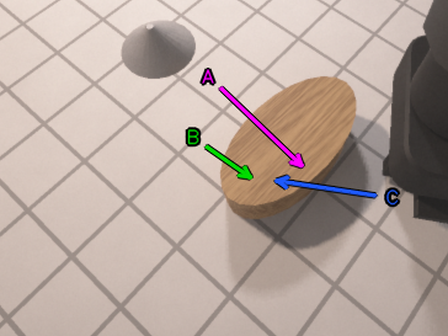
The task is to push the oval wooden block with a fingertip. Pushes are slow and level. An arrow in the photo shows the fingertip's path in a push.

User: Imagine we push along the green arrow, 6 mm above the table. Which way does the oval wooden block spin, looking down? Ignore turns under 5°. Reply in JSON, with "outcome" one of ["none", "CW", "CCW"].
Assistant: {"outcome": "CCW"}
